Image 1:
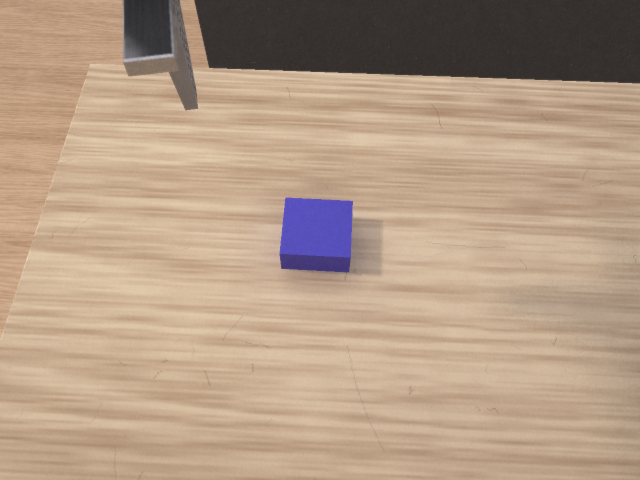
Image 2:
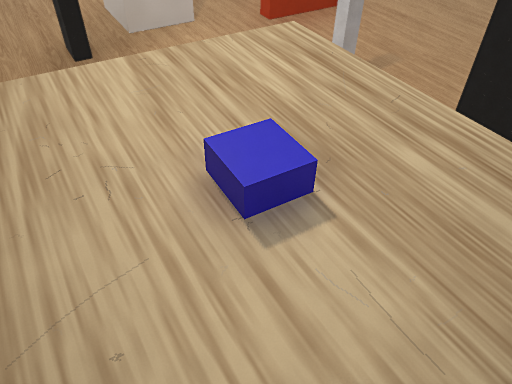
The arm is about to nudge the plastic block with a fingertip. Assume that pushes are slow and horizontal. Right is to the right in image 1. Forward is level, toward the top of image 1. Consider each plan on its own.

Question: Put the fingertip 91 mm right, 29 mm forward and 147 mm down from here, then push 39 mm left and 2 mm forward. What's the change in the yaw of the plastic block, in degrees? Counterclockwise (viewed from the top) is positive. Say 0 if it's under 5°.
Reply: 28

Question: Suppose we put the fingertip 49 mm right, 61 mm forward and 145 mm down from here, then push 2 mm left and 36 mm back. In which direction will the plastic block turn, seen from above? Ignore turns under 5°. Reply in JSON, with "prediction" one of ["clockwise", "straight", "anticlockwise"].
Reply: {"prediction": "anticlockwise"}

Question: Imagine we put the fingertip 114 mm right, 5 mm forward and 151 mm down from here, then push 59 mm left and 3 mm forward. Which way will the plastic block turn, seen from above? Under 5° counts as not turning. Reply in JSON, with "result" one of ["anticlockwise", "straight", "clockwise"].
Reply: {"result": "clockwise"}

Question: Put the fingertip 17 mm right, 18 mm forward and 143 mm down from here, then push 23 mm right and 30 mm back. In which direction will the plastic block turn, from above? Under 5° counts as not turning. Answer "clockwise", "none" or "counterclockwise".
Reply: counterclockwise

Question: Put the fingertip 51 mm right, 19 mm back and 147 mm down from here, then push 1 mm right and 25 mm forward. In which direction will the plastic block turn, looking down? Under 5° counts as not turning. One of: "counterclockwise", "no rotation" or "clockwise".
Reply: no rotation
